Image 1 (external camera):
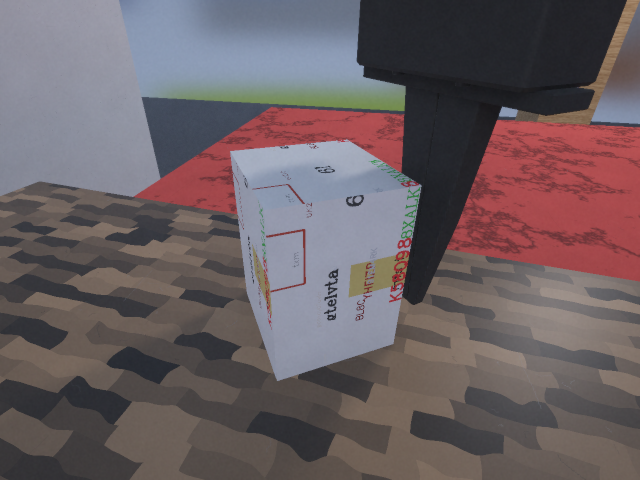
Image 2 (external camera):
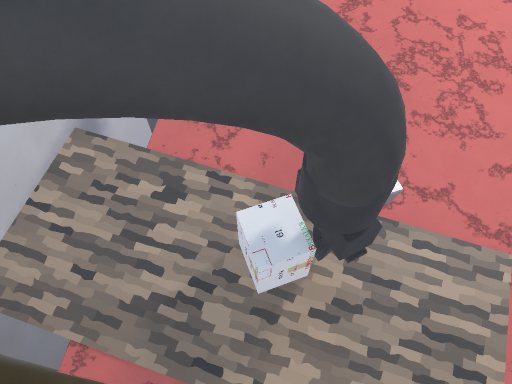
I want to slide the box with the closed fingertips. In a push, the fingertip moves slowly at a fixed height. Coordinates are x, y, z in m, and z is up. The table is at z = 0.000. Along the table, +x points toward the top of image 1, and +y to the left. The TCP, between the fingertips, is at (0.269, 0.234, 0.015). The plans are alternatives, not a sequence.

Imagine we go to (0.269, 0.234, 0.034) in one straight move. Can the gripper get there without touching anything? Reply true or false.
true

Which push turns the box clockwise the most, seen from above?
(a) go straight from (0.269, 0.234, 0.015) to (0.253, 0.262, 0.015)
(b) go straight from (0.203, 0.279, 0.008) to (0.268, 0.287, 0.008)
(a)

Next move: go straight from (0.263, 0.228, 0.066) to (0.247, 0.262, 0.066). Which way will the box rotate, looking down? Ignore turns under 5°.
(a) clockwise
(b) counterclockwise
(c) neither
a
